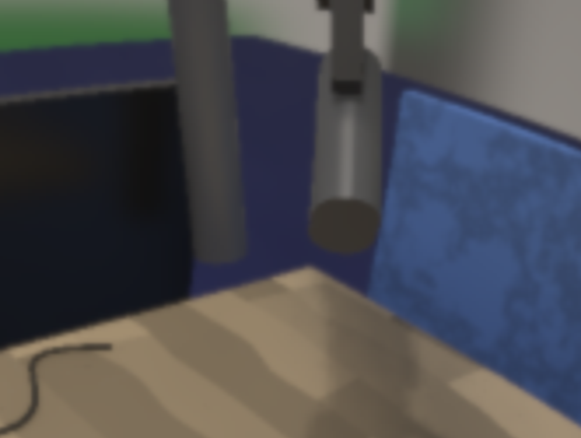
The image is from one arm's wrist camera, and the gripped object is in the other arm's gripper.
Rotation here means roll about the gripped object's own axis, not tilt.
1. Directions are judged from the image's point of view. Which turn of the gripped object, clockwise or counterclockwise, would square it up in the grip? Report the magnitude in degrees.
counterclockwise, 7°

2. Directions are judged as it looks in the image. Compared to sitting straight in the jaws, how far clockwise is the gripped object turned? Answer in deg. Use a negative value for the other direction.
7
